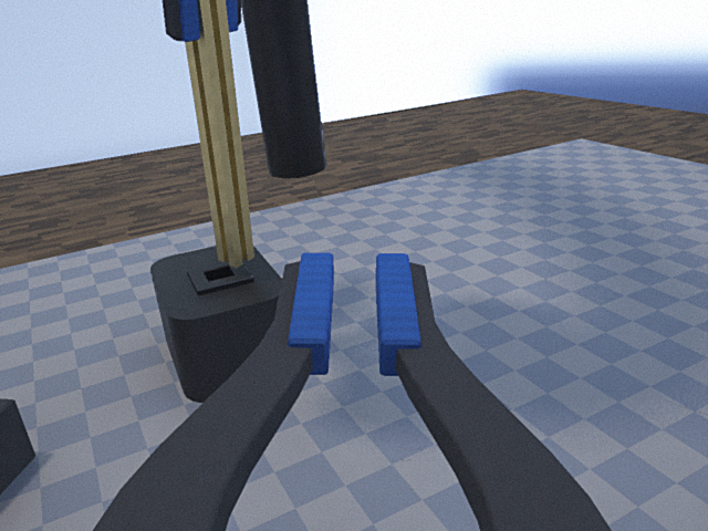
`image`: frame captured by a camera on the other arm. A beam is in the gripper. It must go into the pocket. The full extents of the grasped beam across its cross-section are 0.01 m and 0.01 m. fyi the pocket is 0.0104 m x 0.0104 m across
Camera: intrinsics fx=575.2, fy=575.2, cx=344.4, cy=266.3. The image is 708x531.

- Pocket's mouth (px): [219, 272]
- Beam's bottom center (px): [236, 258]
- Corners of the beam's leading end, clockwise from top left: [218, 260], [236, 249], [254, 257], [236, 268]
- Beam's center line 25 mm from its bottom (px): [228, 201]
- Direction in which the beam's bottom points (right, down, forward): [0.01, 0.85, 0.53]
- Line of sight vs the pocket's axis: 66°
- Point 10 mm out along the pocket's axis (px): [215, 249]
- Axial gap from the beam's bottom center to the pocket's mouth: 0.4 cm
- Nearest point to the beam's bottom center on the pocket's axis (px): [217, 263]
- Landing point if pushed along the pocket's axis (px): [238, 268]
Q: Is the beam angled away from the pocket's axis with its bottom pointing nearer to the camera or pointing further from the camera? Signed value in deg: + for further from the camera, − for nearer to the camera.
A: 8
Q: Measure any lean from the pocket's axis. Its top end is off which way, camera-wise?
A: Toward the camera.
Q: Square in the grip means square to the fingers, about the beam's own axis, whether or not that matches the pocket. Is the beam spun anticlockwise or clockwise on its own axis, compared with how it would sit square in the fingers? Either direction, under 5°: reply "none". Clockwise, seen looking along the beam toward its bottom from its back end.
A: none
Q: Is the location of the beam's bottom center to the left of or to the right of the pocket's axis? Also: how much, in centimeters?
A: 0.7 cm right
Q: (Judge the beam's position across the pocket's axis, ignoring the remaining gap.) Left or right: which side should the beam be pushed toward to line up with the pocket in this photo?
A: left
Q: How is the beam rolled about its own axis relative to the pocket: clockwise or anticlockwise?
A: Anticlockwise
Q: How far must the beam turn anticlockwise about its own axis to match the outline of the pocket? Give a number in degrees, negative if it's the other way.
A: -28
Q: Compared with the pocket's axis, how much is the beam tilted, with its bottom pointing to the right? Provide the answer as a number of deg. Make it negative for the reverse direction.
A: -1
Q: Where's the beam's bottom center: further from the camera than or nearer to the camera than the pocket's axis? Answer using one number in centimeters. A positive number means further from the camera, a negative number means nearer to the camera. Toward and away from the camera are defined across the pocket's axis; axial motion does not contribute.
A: 0.1
